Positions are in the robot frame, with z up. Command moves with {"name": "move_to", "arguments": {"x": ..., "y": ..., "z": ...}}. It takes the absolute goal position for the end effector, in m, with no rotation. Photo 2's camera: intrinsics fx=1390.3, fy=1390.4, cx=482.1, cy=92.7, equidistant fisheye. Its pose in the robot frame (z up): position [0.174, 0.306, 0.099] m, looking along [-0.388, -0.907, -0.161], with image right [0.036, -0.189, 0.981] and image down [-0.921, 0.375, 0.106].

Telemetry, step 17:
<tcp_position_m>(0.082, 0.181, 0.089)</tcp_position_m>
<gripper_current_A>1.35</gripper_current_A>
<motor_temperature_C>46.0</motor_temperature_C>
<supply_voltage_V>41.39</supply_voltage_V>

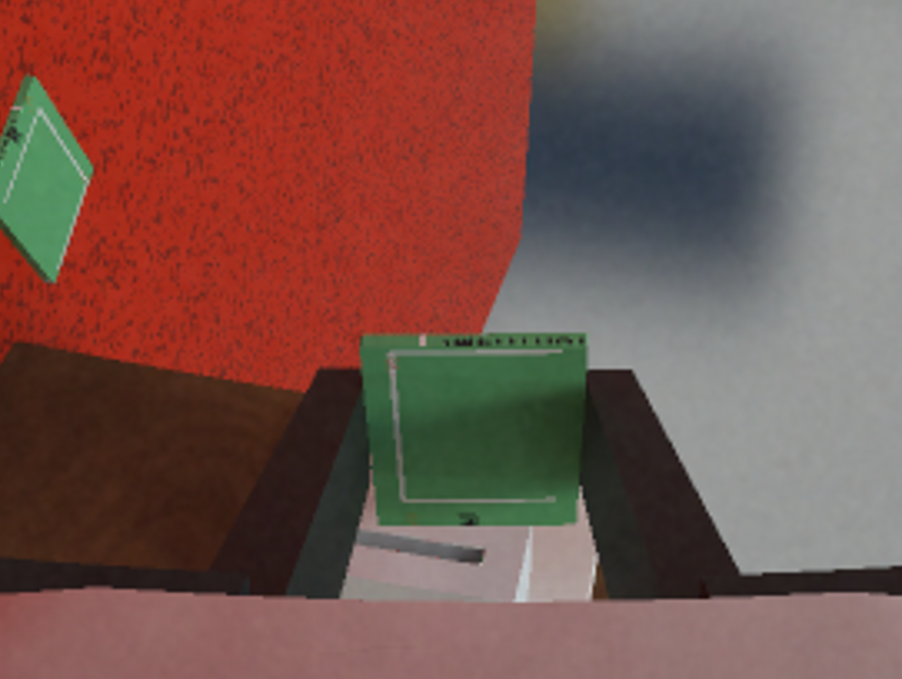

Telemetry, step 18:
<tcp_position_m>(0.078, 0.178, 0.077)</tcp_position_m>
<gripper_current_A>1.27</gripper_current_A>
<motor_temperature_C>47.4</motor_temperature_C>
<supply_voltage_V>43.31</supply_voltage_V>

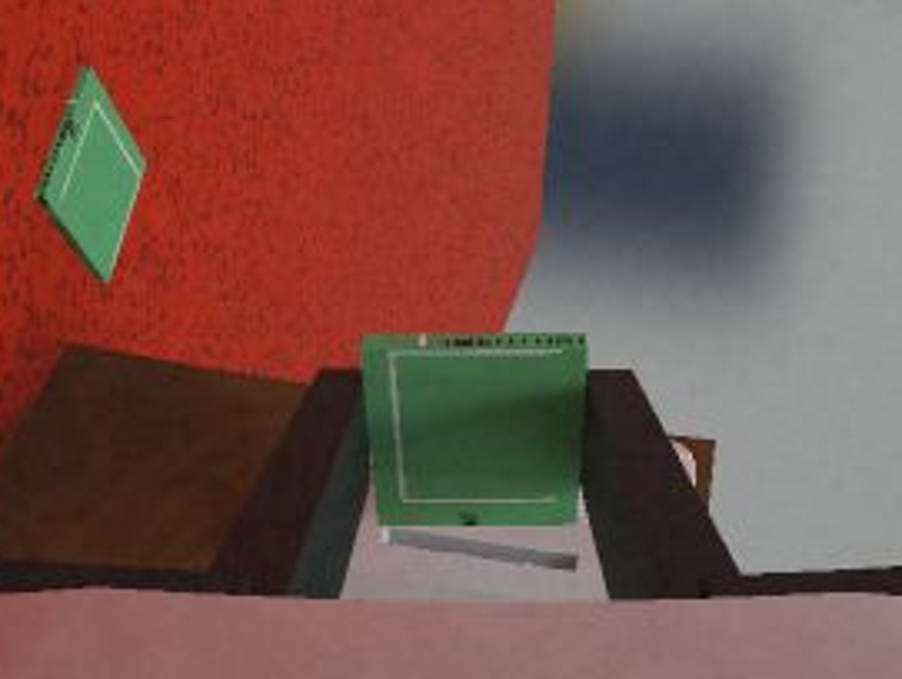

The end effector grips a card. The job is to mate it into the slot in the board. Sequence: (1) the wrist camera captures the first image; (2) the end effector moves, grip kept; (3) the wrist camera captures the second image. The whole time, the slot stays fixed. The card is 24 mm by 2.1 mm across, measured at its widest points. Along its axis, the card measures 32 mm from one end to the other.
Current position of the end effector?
(0.078, 0.178, 0.077)
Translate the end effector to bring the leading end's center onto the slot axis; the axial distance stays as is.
{"name": "move_to", "arguments": {"x": 0.078, "y": 0.177, "z": 0.077}}
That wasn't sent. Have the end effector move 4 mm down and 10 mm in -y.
{"name": "move_to", "arguments": {"x": 0.078, "y": 0.168, "z": 0.073}}
